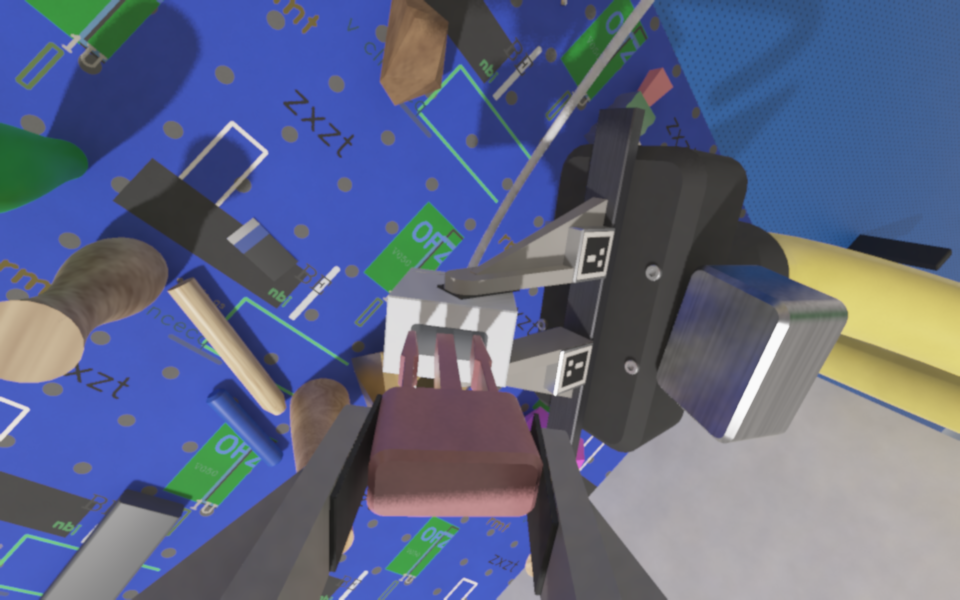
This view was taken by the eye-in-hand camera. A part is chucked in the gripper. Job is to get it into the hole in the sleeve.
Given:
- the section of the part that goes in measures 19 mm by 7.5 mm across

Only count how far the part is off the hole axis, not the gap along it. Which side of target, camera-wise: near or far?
Near.

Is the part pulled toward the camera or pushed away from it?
pulled

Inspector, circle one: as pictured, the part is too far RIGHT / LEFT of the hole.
Left

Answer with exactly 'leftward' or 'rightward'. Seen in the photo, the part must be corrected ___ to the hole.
rightward

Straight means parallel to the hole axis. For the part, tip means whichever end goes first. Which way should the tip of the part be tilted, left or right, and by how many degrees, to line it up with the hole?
Right, 8 degrees

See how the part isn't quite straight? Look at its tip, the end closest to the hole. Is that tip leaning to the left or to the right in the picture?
Left
